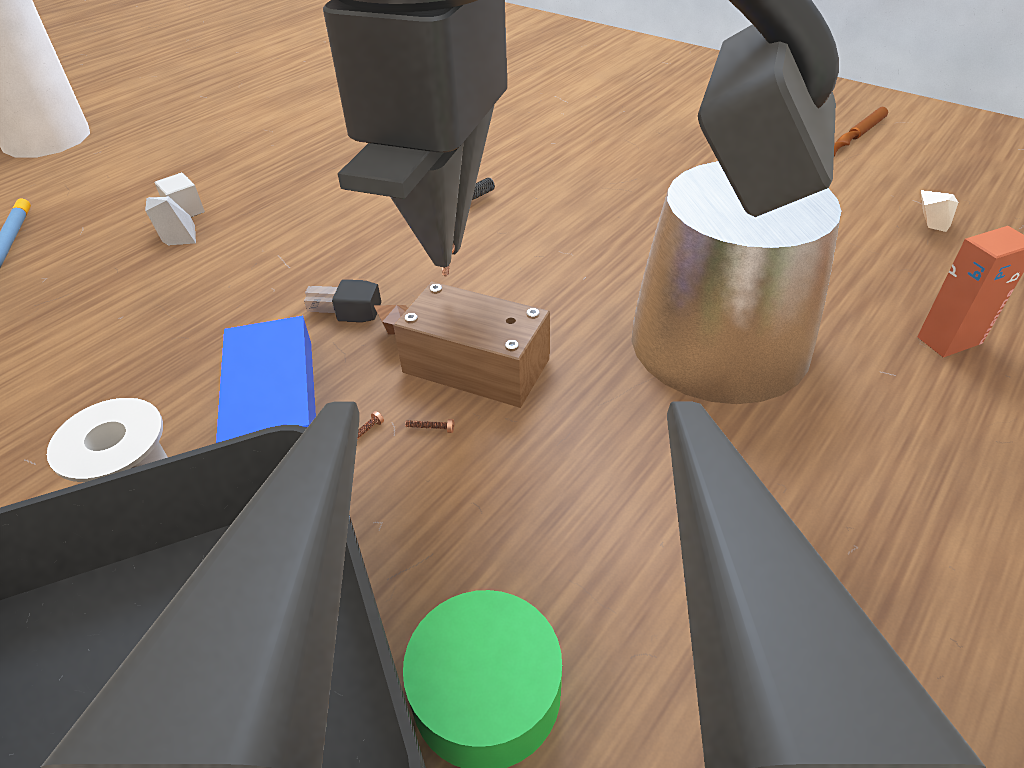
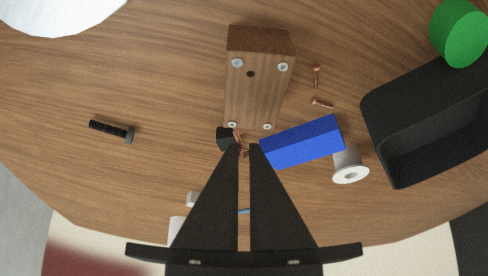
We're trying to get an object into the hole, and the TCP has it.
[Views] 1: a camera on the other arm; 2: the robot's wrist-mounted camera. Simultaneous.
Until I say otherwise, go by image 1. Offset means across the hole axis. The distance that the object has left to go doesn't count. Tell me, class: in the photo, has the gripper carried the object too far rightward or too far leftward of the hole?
It has carried it too far leftward.
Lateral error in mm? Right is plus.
-25.5 mm
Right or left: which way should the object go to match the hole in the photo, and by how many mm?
Right, 25.5 mm
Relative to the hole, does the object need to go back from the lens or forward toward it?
Forward toward the lens, 19.9 mm.
